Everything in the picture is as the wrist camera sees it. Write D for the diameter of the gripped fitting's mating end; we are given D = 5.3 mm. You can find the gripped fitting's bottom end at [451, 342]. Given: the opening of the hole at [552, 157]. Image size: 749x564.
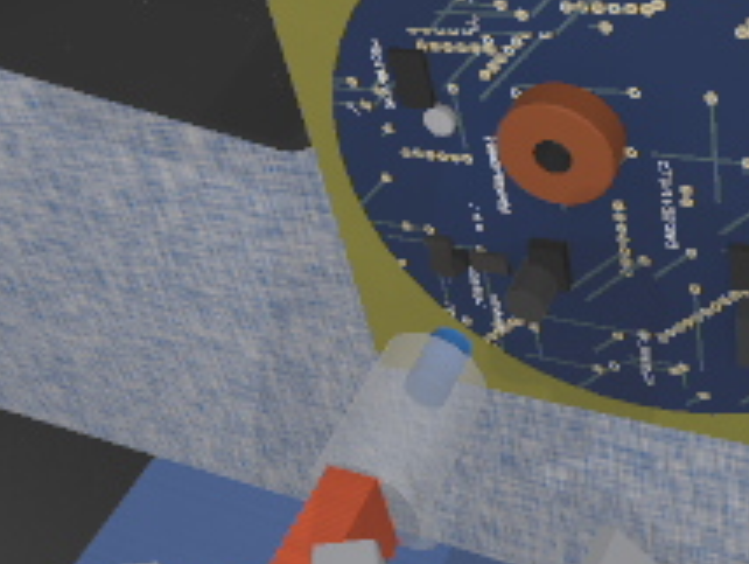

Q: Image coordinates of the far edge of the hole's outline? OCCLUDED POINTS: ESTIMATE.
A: [545, 170]

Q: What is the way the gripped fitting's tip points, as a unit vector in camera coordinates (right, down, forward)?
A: [0.43, -0.56, 0.71]

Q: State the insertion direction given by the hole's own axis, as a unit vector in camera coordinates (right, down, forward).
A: [0.44, -0.56, 0.71]

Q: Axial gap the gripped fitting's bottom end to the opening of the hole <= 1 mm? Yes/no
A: no

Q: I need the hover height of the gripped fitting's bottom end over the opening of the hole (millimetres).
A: 37.6

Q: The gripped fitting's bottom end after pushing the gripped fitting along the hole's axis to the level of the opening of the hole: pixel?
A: [552, 158]
